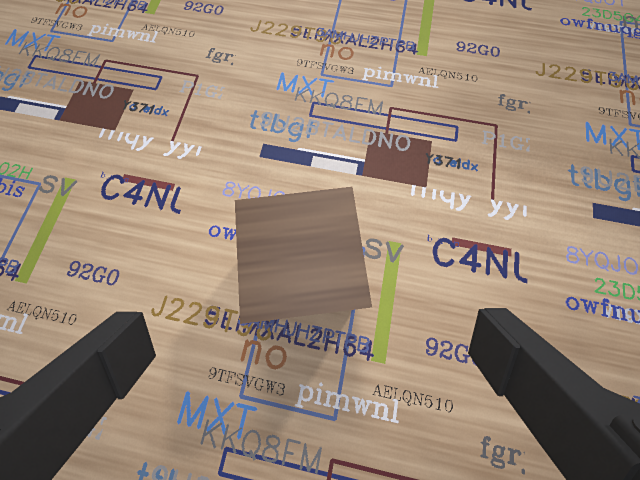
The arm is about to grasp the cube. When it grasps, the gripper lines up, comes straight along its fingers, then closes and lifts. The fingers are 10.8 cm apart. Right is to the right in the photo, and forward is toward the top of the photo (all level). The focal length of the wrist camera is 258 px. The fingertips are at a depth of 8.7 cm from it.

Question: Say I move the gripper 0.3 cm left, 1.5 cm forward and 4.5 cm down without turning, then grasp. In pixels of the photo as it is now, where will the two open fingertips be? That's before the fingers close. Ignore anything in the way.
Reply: (204, 294) and (413, 291)

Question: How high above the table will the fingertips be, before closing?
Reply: 1.9 cm

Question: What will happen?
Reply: It's held firmly, and lifts cleanly.
